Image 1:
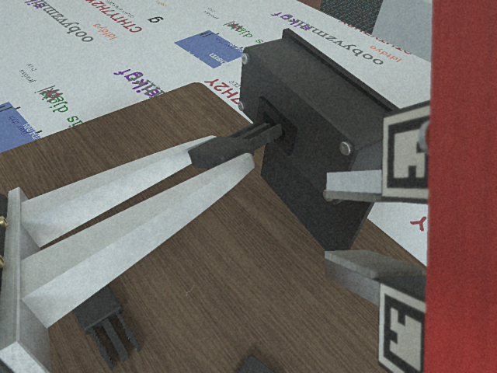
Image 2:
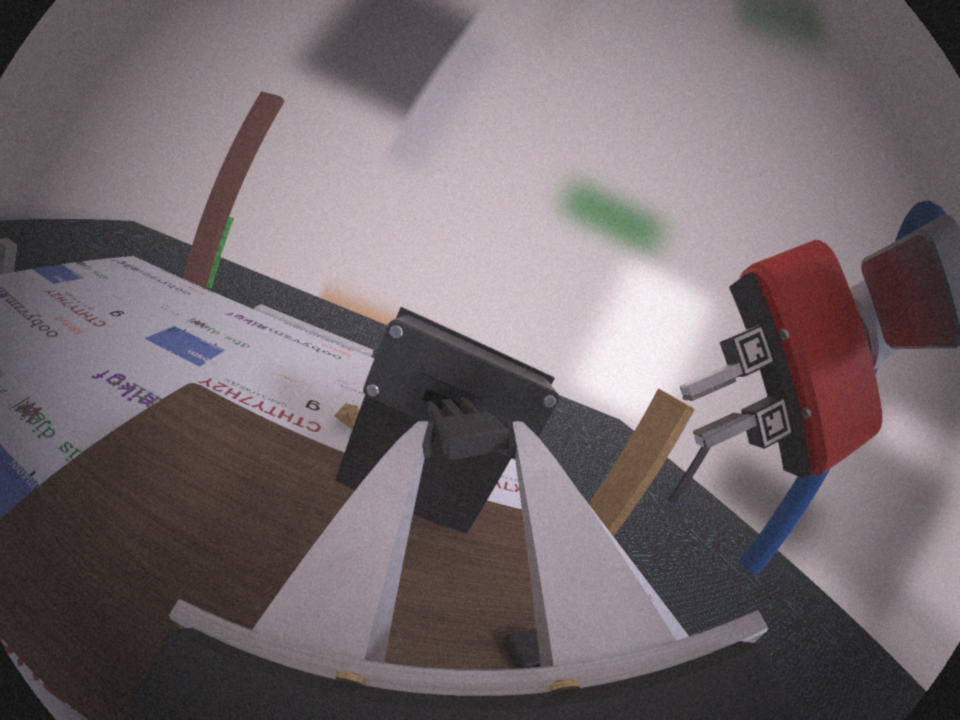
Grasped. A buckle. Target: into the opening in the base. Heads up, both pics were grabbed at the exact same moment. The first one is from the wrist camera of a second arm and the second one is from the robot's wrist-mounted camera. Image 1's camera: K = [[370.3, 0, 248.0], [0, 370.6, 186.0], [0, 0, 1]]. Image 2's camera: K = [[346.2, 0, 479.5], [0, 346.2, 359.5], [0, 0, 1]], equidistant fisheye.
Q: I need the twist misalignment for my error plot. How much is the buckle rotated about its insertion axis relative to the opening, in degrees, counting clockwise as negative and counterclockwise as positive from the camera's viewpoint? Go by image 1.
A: 27°
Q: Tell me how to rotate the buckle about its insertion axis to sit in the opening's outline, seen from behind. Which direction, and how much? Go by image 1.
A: Clockwise, 27 degrees
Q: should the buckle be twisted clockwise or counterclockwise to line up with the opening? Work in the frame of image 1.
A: clockwise
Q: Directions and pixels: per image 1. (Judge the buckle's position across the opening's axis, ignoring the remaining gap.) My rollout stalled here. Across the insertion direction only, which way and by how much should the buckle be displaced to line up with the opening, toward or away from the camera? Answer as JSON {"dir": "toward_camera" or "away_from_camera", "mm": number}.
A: {"dir": "away_from_camera", "mm": 1.9}
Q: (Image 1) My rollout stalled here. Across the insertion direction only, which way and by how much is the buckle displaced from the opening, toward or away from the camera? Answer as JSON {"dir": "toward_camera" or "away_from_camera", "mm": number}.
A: {"dir": "toward_camera", "mm": 1.9}
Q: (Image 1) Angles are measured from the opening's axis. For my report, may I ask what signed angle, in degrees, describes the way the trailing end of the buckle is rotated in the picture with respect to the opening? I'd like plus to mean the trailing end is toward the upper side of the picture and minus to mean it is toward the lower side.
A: -6°
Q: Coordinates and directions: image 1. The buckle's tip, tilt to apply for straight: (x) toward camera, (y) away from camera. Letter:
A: x
